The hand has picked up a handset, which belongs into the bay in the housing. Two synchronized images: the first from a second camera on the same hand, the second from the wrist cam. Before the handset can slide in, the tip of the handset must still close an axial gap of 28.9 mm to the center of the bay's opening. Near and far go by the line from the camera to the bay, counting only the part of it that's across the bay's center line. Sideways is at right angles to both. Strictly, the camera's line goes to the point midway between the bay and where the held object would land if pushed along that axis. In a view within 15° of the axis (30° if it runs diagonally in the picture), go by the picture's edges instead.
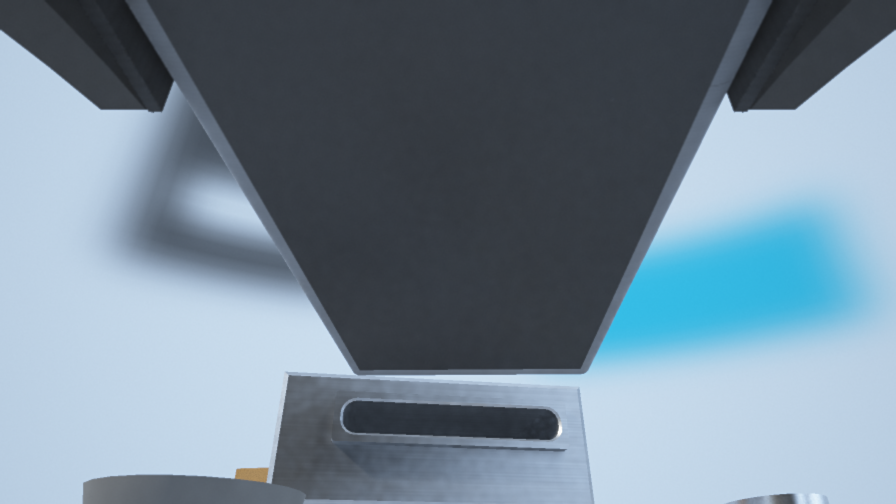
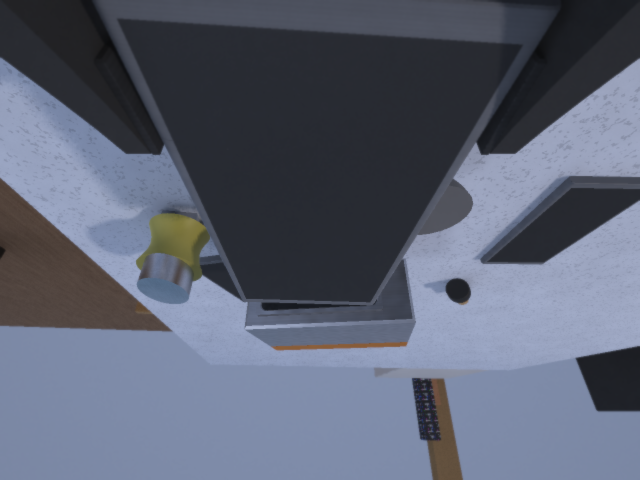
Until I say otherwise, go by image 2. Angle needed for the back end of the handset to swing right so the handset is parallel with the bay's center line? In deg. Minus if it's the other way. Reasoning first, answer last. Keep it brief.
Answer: Tip at [308, 297]
50 mm back along its center line: [311, 251]
If it were straight, that would be at [282, 252]
The difference has a component of 25.7 px right
At about 2.72 px/mm, that's 25.7 / 2.72 = 9.4 mm
Its back end leans asin(9.4 / 50) = 11° that way, so its tip points left
Final answer: -11

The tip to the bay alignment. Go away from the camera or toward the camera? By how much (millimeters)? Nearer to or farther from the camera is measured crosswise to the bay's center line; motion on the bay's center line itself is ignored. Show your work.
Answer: Image 2: tip at [308, 297], bay at [317, 299]
Image 1: tip at [469, 363], bay at [453, 419]
Let g be the gap along the axis, d the offset away from image 2's camera, and s the offset to the right in image 2
s ≈ -3.6 mm
In image 2 it looks 3.0 mm out along the axis: 0.36 g + 0.93 d + 0.03 s = 3.0
In image 1 it looks 15.2 mm out along the axis: 0.3 g - 0.46 d - 0.83 s = 15.2
Solving: g = 28.8 mm, d = -7.8 mm
Final answer: 7.8 mm away
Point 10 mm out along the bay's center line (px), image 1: [459, 411]
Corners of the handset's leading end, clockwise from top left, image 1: [354, 352], [585, 350], [588, 374], [352, 376]
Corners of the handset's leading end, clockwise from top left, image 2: [243, 288], [373, 292], [374, 305], [241, 301]
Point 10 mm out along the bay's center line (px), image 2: [314, 293]
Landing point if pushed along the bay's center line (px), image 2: [318, 313]
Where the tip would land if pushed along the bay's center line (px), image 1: [452, 393]

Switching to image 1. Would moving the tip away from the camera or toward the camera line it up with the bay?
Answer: Toward

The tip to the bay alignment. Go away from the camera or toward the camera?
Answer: Toward

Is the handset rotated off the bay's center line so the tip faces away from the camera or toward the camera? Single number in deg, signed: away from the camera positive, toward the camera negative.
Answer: 7

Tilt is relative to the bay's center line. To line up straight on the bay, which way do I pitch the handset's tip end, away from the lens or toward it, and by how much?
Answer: Toward the lens, 7°
